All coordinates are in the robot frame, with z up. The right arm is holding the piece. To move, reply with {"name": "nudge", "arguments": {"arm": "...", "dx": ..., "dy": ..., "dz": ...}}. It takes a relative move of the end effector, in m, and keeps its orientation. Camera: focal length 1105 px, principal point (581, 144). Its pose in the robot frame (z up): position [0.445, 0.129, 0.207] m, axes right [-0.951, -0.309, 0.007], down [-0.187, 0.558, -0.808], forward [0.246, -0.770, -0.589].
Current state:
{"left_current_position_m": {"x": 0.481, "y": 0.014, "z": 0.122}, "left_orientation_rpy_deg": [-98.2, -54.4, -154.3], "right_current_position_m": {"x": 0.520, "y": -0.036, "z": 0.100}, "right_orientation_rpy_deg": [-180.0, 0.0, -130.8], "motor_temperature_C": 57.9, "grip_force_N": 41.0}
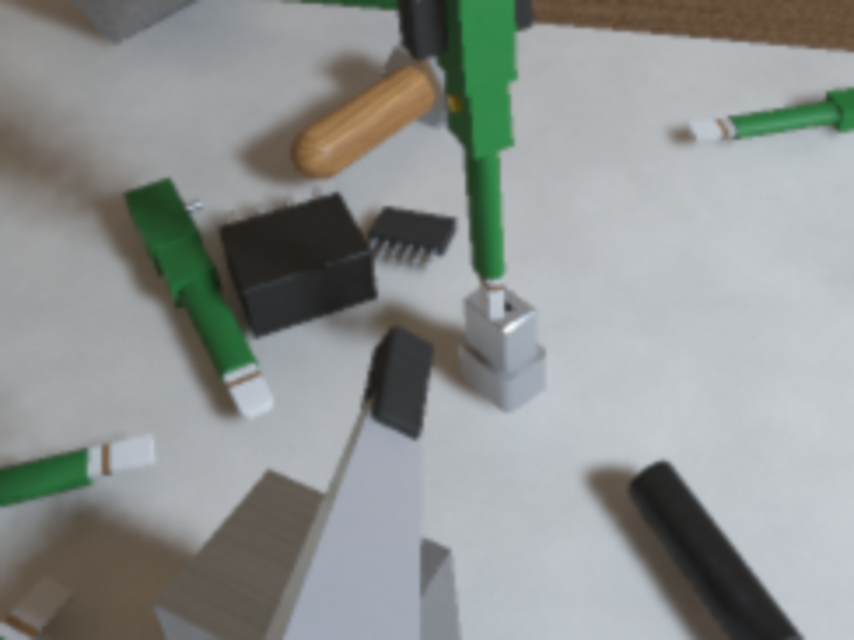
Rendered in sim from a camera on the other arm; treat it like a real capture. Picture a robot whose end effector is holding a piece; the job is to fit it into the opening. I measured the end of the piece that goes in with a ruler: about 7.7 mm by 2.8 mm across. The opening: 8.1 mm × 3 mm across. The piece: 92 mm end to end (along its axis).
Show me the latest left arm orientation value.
[-98.2, -54.4, -154.3]
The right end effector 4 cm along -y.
{"name": "nudge", "arguments": {"arm": "right", "dx": 0.000, "dy": -0.040, "dz": 0.000}}
